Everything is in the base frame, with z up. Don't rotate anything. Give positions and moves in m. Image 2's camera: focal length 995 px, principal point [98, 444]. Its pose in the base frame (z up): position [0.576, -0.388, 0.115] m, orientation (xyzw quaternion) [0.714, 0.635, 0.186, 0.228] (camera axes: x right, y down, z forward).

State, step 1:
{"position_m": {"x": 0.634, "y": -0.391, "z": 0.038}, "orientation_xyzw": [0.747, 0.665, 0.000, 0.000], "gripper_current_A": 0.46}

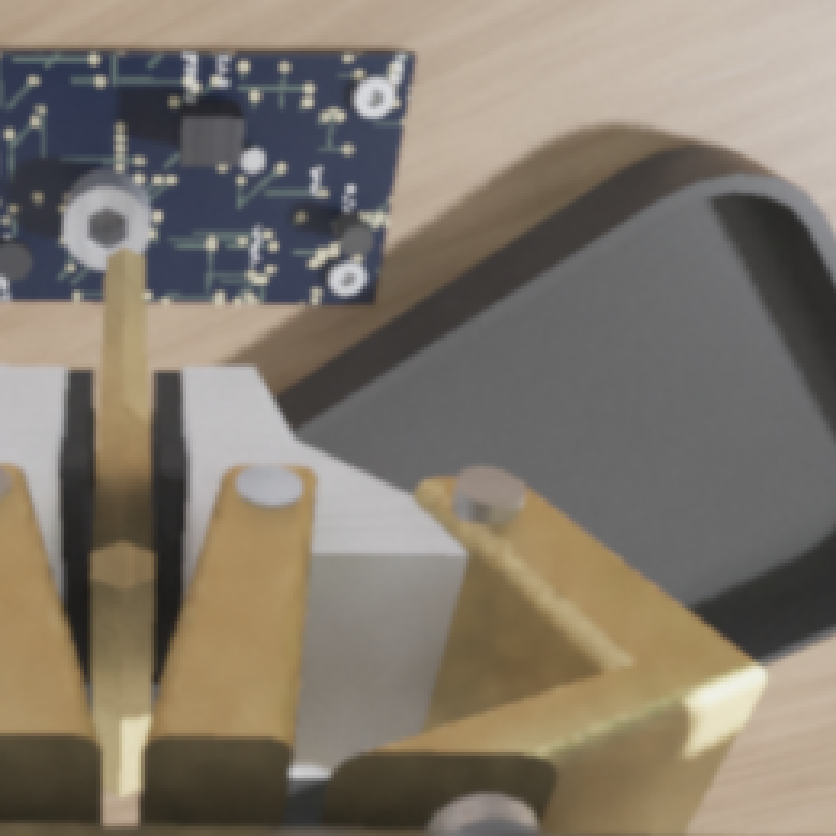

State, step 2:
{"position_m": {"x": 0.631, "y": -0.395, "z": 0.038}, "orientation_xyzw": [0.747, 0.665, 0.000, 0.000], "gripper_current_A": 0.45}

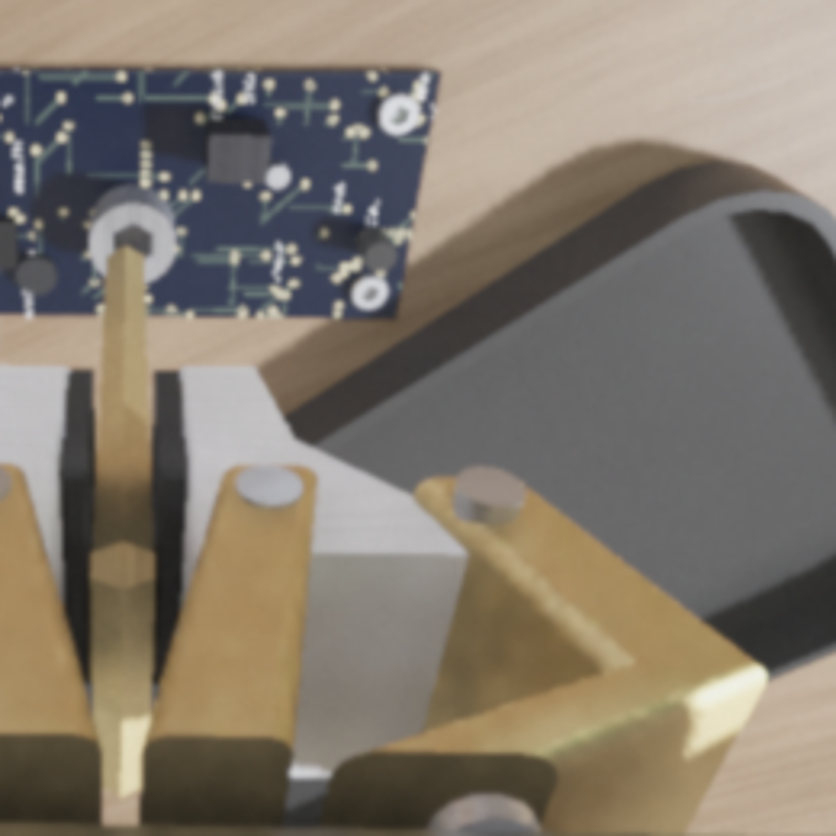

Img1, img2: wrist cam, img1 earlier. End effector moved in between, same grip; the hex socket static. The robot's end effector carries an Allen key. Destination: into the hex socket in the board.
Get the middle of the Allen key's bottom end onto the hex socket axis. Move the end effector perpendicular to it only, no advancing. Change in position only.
{"x": 0.002, "y": 0.001, "z": 0.000}
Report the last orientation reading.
[0.747, 0.665, 0.000, 0.000]
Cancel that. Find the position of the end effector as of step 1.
{"x": 0.634, "y": -0.391, "z": 0.038}
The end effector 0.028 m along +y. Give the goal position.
{"x": 0.631, "y": -0.367, "z": 0.038}
